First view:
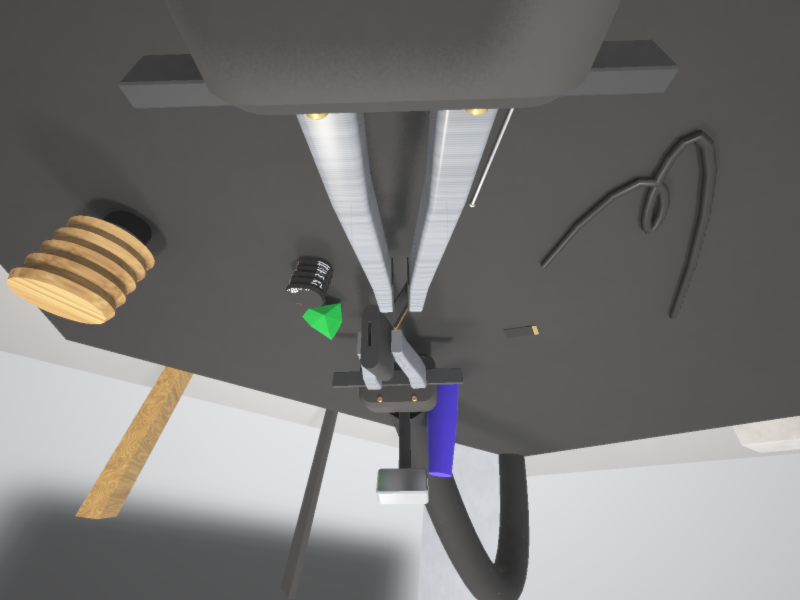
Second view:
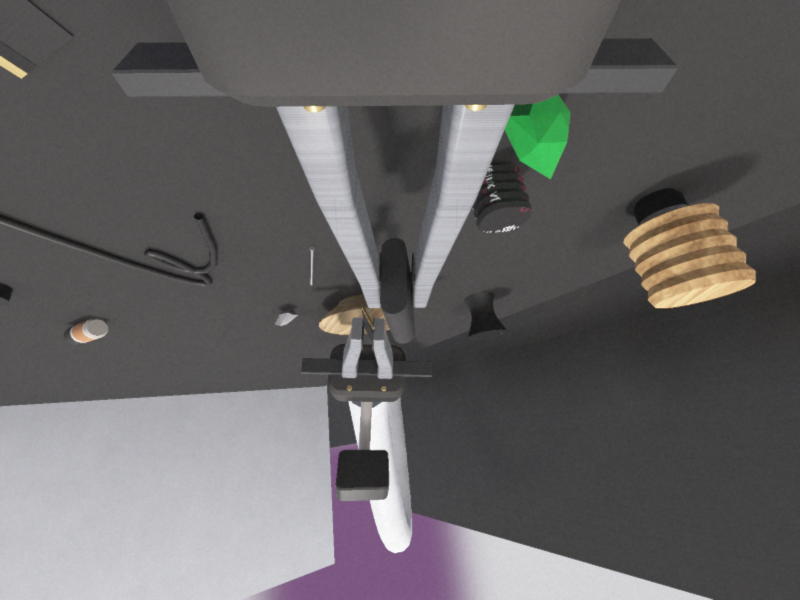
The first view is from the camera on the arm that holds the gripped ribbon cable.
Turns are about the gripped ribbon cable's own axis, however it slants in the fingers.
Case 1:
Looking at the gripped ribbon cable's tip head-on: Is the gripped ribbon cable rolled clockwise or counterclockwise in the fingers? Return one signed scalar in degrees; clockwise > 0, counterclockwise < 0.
-28
